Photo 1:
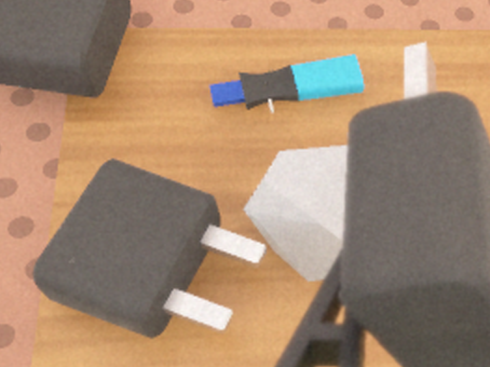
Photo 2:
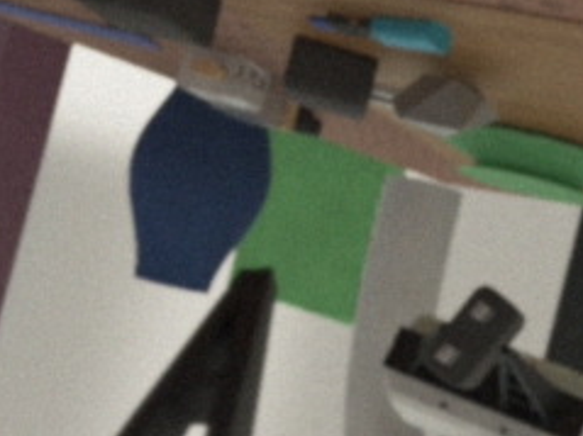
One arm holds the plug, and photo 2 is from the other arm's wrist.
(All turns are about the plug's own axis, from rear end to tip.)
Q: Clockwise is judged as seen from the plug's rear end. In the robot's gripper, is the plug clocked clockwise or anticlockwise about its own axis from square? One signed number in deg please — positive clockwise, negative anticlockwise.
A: -18
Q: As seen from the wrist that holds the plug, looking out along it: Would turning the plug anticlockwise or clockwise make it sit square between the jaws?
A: Clockwise
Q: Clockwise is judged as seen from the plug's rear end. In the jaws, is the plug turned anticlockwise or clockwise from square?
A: Anticlockwise
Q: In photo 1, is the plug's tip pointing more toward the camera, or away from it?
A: Away
